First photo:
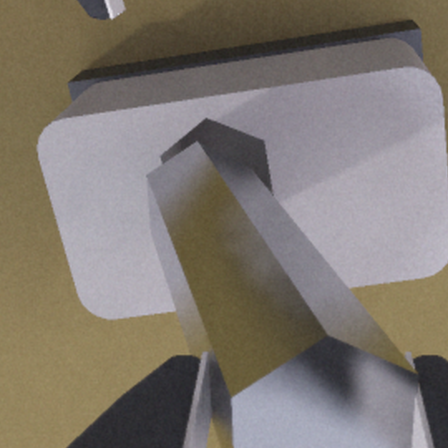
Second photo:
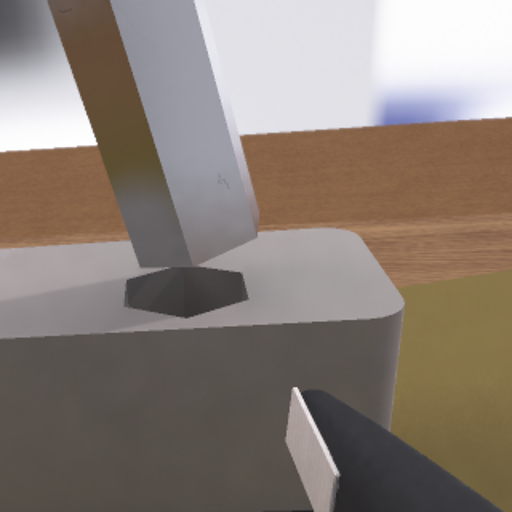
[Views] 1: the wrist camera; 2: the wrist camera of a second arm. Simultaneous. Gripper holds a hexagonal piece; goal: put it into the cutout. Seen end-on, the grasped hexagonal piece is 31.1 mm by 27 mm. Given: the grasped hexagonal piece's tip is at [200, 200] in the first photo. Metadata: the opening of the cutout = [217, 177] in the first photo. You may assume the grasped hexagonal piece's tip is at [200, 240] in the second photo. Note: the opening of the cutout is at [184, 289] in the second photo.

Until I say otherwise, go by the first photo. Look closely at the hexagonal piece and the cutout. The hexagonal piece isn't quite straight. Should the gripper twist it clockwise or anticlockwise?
anticlockwise

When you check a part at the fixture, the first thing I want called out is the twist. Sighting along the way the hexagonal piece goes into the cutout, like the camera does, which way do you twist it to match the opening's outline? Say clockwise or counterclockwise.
counterclockwise

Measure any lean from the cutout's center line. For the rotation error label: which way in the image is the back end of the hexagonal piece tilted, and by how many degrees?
Right, 13°

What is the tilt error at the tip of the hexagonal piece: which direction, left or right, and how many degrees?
Left, 13°

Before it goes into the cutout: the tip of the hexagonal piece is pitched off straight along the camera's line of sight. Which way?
Away from the lens

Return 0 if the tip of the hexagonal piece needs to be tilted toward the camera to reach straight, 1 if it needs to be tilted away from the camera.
0

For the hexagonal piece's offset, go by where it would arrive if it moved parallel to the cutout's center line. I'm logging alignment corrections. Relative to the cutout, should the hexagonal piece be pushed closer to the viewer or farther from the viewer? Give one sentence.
It should be pushed closer to the viewer.
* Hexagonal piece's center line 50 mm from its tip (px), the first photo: [236, 266]
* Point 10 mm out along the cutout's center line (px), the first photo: [214, 188]
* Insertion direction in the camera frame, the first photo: [0.00, -0.46, 0.89]
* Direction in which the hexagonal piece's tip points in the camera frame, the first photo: [-0.25, -0.42, 0.87]
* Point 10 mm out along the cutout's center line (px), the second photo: [183, 248]
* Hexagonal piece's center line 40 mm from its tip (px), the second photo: [146, 63]
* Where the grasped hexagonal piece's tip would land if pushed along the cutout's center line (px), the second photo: [201, 284]
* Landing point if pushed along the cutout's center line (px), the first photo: [204, 188]

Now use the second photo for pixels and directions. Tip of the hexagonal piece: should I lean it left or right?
Left.

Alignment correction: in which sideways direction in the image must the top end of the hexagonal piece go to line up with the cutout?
Right
